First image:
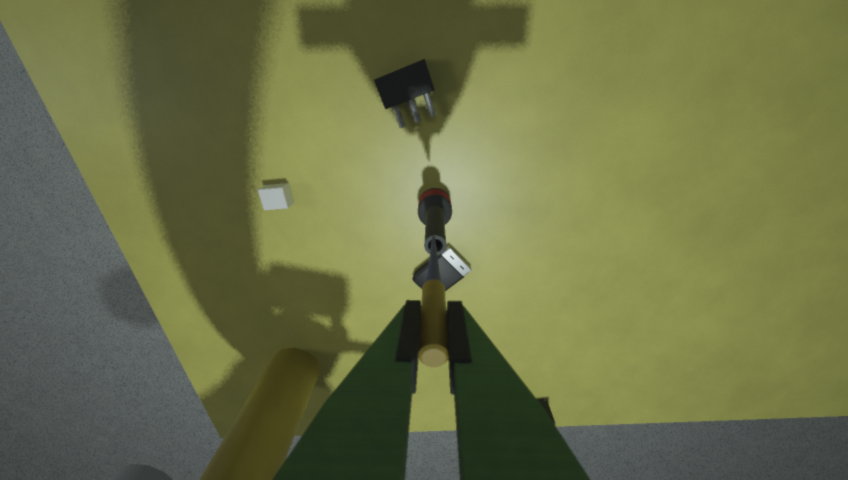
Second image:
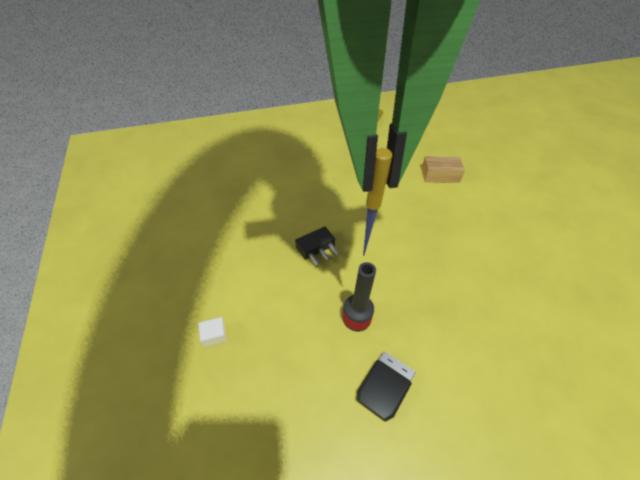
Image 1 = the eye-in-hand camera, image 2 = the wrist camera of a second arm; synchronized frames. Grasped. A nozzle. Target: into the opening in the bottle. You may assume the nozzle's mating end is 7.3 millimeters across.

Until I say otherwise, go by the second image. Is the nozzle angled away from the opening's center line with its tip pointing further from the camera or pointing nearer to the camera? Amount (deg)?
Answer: 0°
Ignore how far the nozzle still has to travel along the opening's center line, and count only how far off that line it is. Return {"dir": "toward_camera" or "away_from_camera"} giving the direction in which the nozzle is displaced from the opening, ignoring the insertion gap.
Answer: {"dir": "away_from_camera"}
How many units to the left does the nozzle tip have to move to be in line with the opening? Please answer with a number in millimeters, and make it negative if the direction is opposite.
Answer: -5
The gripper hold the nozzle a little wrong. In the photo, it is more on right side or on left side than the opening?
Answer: Left side
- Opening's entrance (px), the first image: [435, 245]
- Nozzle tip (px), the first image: [433, 236]
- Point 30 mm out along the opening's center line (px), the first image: [435, 270]
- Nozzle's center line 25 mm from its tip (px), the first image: [433, 257]
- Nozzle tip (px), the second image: [363, 255]
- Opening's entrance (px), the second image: [367, 269]
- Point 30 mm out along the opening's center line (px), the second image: [372, 244]
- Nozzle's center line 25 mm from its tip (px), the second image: [367, 233]
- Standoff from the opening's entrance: 6 mm
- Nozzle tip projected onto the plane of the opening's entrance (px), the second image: [362, 260]
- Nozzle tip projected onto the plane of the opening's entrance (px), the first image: [433, 232]
